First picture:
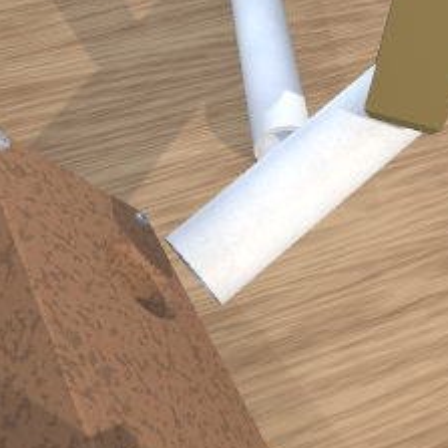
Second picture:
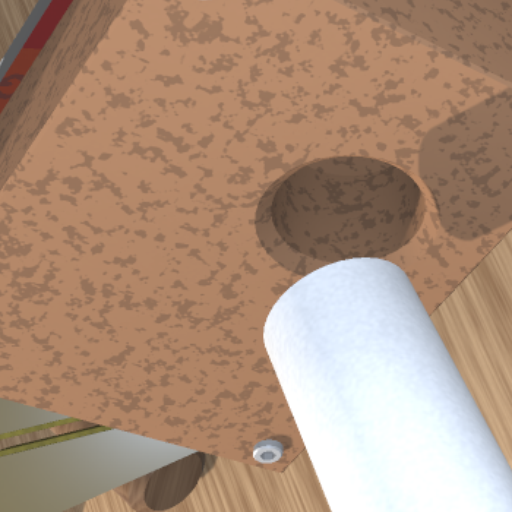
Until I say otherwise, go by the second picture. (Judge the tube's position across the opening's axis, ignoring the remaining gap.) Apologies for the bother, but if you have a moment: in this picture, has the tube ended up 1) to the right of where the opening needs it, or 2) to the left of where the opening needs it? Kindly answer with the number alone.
2
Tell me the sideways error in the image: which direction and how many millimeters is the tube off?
Left, 1.0 mm
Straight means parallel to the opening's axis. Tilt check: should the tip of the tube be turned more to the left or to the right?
right
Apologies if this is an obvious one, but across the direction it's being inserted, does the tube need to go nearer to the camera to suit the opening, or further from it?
nearer
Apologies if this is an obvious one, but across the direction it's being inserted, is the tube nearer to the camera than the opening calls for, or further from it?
further
